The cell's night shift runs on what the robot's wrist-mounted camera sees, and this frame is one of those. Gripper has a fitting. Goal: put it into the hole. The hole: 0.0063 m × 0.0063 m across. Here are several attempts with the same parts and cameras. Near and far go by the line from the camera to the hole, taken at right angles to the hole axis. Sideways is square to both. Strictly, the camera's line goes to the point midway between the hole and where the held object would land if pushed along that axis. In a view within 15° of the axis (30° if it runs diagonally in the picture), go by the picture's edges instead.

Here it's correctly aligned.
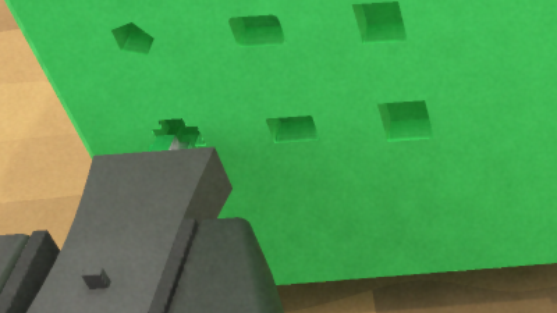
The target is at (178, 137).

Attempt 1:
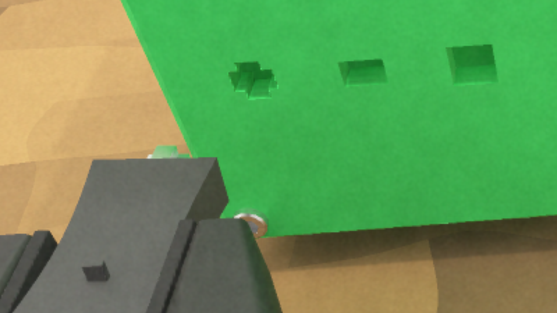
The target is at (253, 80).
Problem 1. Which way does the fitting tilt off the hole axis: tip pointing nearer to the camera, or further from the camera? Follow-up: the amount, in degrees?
5° further
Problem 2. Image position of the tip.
(172, 160)

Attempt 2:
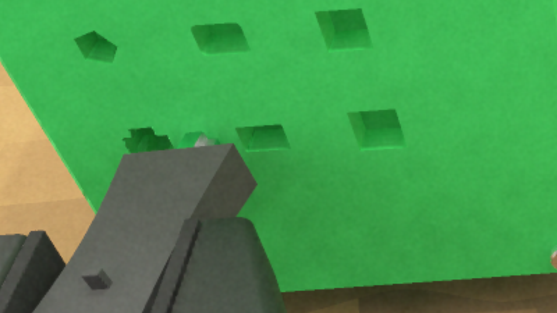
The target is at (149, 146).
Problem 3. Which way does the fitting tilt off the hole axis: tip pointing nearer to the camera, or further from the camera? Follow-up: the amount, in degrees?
3° nearer
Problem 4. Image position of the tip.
(204, 146)

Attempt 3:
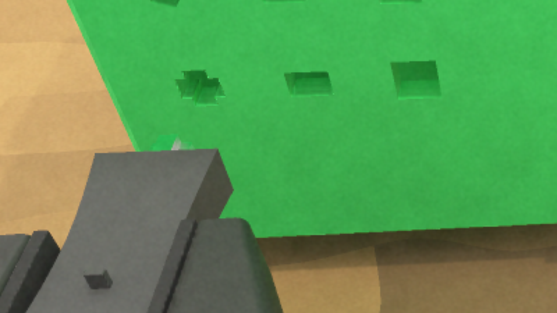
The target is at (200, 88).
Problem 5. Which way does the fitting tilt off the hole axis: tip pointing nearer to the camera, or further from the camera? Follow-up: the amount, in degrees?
0°
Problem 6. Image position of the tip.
(175, 149)

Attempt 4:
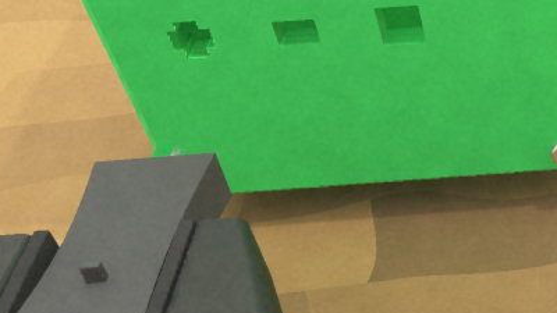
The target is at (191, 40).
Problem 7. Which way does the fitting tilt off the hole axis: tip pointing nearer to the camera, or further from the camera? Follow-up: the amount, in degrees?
4° further
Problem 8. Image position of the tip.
(174, 158)

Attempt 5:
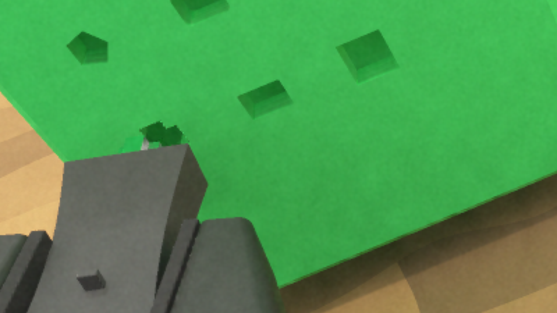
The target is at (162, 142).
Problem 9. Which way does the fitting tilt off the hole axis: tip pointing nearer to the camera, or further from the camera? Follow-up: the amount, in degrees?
7° nearer
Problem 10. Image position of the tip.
(143, 150)

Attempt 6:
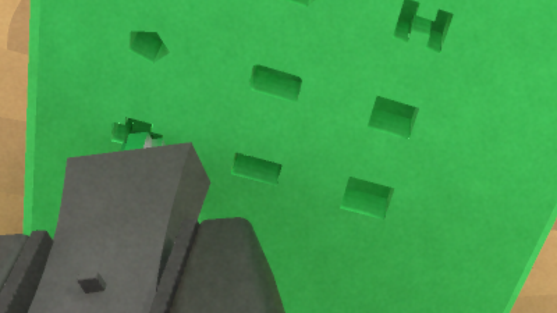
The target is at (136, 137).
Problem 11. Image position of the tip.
(146, 147)

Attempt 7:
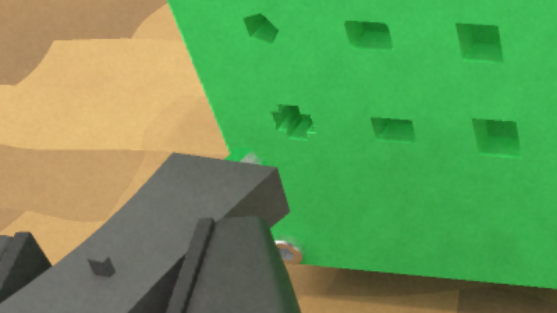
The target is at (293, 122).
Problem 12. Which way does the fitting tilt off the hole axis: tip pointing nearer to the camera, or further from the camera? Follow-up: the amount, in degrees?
1° further
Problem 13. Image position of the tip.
(251, 163)
